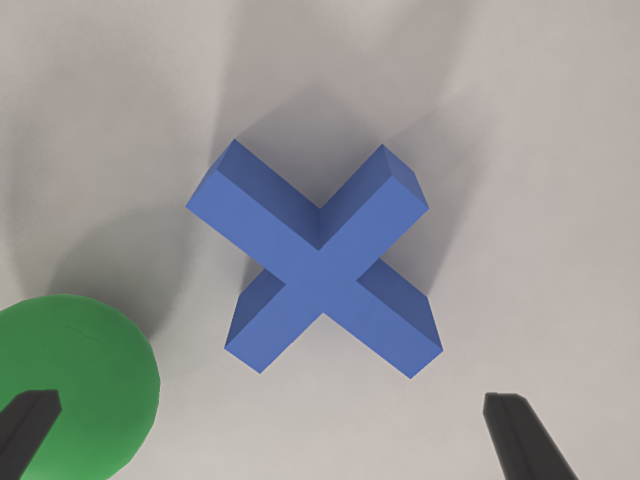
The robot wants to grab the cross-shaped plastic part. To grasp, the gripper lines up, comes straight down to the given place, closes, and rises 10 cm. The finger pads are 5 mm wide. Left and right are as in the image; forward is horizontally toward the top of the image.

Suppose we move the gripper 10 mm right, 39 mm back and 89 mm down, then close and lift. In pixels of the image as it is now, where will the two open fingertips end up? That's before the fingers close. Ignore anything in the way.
(218, 319) and (436, 320)

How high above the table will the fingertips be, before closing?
24 mm

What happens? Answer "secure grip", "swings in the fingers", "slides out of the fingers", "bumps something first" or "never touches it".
secure grip

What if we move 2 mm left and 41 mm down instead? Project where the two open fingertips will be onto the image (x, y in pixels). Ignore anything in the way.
(122, 286) and (432, 287)

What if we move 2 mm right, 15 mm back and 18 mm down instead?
(115, 401) and (462, 404)
